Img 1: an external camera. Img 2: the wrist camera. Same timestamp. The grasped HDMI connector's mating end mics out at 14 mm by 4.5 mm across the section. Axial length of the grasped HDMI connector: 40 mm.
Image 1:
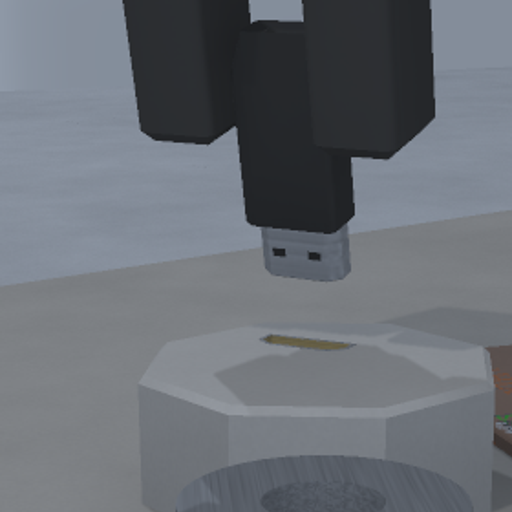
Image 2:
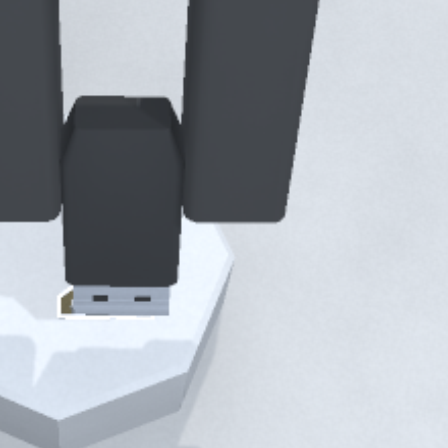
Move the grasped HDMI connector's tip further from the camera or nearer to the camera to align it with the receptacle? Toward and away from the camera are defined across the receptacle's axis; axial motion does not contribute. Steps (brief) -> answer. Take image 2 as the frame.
Image 2: tip at (121, 304), receptacle at (106, 301)
Image 1: tip at (305, 273), receptacle at (304, 343)
Let g be the gap along the axis, d the offset away from image 2's camera, and s the offset to the right in image 2
s ≈ 2.4 mm
In image 2 it looks -0.3 mm out along the axis: 0.41 g + 0.91 d - 0.01 s = -0.3
In image 1 it looks 11.0 mm out along the axis: 0.97 g - 0.21 d + 0.12 s = 11.0
Solving: g = 10.0 mm, d = -4.8 mm
Final answer: Further
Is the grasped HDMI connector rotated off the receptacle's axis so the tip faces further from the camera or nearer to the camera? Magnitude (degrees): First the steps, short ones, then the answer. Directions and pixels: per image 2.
If it were straight, the grasped HDMI connector would be seen about 24° from end-on
It's seen about 37° from end-on
Its rear end leans 37 - 24 = 13° further from the camera, so its tip points nearer to the camera
Final answer: 13 degrees nearer
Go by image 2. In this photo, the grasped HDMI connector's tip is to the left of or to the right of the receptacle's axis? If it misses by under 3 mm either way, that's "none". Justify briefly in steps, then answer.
Tip at (121, 304), receptacle at (106, 301)
Gap along the axis ≈ 10.1 mm
Pushed straight in, it lands at (119, 330)
Its miss has a component of 15.1 px to the right
Scale that way ≈ 6.32 px/mm
Offset = 15.1 / 6.32 = 2.4 mm
Final answer: none
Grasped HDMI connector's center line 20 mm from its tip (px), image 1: (294, 153)
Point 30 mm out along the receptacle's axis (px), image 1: (303, 151)
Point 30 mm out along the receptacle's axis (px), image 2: (109, 212)
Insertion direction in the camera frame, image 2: [-0.03, 0.52, 0.85]
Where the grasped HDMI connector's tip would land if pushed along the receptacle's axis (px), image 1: (305, 335)
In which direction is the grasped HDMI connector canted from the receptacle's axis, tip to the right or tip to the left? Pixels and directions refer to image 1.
Right
